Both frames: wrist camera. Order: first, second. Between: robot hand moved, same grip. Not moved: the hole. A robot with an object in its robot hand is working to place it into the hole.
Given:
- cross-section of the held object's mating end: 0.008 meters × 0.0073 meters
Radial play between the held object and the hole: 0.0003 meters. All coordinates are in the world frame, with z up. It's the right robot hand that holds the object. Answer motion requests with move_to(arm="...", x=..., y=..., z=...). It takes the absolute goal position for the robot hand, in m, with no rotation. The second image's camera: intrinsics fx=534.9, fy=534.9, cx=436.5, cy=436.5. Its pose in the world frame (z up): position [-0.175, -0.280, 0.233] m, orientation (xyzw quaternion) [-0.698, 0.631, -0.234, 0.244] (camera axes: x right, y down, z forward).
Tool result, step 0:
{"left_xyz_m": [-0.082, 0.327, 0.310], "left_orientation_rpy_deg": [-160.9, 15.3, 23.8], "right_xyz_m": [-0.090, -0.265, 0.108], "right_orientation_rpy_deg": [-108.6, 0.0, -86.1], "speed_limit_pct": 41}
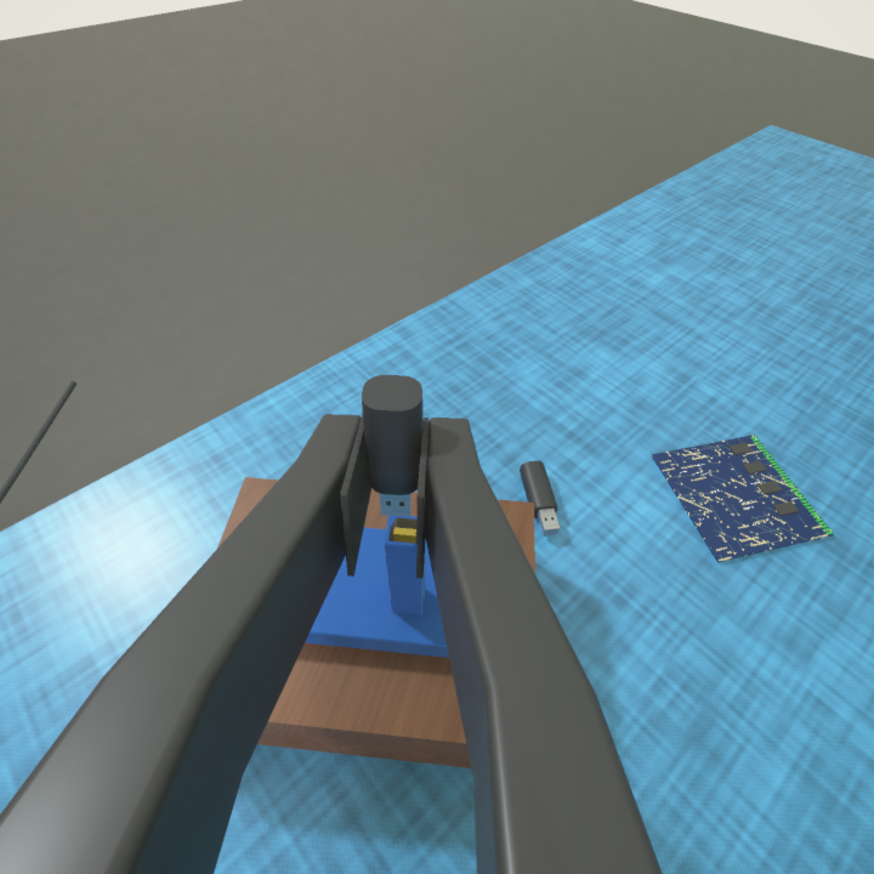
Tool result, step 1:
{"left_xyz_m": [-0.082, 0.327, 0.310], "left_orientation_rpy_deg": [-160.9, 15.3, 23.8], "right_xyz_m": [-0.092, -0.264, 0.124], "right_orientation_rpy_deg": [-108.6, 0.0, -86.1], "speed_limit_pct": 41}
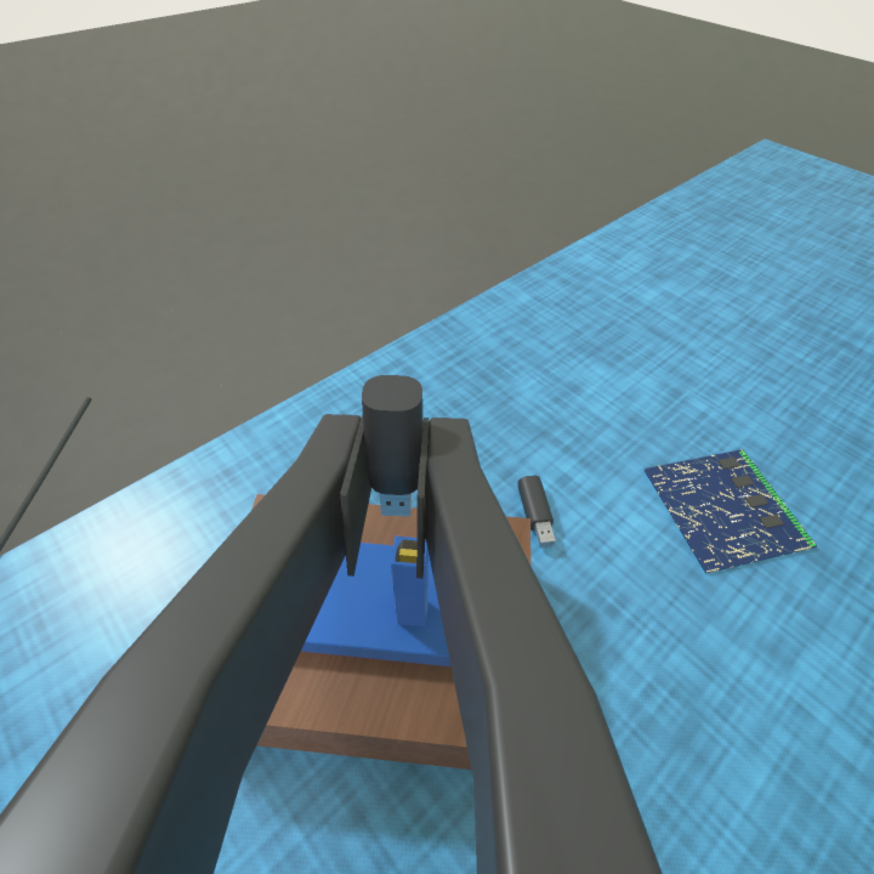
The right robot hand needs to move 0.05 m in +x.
move_to(arm="right", x=-0.042, y=-0.264, z=0.124)
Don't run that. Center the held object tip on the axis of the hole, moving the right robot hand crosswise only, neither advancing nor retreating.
move_to(arm="right", x=-0.092, y=-0.267, z=0.124)
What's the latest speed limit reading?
41%
